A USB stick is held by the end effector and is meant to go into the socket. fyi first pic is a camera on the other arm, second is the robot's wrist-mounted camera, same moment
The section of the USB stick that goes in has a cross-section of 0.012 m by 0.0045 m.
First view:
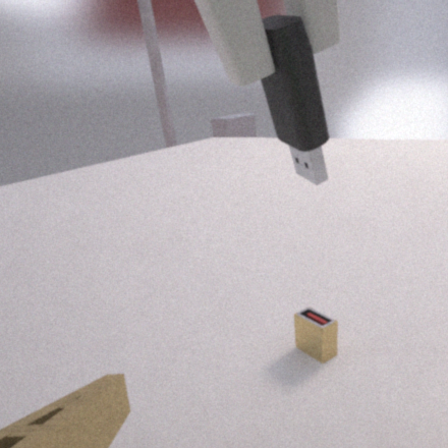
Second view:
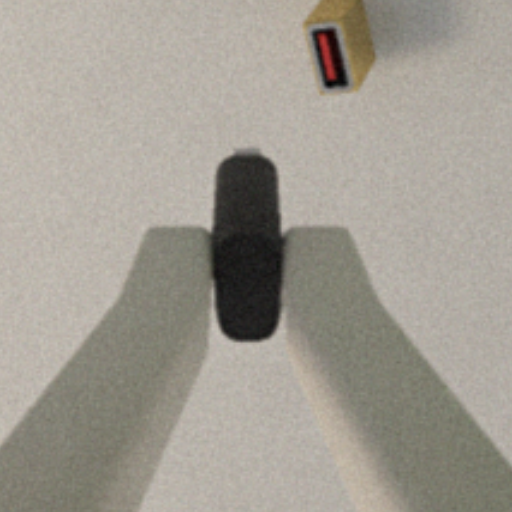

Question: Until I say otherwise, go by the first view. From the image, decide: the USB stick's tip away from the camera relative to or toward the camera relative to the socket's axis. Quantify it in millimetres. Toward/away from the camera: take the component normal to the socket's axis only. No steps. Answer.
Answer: 0.1 mm away
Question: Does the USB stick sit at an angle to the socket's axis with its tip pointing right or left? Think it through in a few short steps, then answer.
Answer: Tip at (312, 176)
30 mm back along its center line: (286, 71)
If it were straight, that would be at (309, 62)
The difference has a component of 22.3 px left
At about 3.79 px/mm, that's 22.3 / 3.79 = 5.9 mm
Its tail end leans asin(5.9 / 30) = 11° that way, so its tip points right
Answer: right
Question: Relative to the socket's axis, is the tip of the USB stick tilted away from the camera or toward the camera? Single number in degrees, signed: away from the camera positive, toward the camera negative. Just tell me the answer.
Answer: 17
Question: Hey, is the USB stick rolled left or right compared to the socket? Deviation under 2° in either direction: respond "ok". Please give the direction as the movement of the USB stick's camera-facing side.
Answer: left
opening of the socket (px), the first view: (315, 317)
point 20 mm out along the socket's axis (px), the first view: (314, 267)
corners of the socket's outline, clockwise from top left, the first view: (298, 313), (308, 308), (332, 320), (322, 326)
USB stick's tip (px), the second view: (247, 181)
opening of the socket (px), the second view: (330, 58)
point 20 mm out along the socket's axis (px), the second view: (301, 101)
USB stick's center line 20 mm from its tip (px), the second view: (247, 229)
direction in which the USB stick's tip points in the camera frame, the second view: [0.00, -0.34, 0.94]
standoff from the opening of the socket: 50.7 mm
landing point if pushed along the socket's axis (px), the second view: (329, 58)
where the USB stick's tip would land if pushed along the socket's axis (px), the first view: (315, 317)
